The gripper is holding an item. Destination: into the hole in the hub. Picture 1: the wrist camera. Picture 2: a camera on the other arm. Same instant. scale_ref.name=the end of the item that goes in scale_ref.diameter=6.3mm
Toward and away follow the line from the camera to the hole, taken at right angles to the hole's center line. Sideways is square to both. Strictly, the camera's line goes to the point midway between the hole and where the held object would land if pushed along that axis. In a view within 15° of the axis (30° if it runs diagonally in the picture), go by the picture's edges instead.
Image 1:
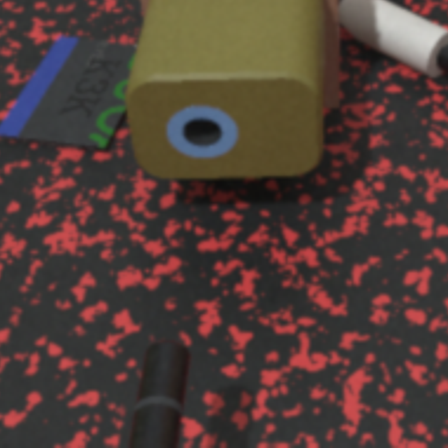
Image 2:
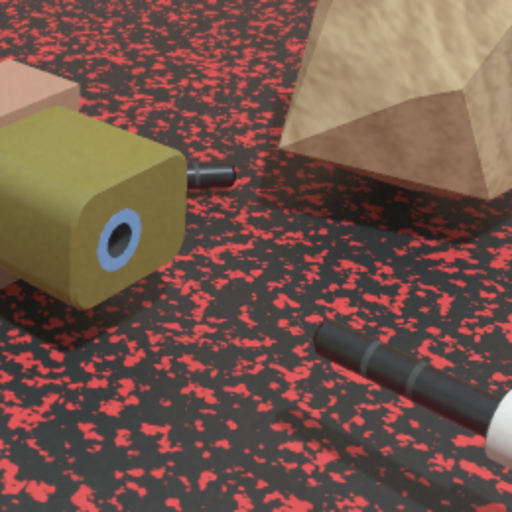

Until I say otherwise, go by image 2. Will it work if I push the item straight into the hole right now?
Yes. It's lined up and straight, so push it straight in.
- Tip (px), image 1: (169, 349)
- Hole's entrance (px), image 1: (202, 132)
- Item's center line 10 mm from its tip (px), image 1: (158, 417)
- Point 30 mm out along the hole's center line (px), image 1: (179, 274)
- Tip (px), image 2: (320, 334)
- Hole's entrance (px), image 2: (119, 240)
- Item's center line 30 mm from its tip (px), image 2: (504, 423)
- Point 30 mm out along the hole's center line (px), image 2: (254, 303)
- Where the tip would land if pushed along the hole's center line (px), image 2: (119, 240)
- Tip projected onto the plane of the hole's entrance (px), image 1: (203, 132)

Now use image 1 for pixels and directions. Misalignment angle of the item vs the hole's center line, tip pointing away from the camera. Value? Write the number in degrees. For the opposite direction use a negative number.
-1
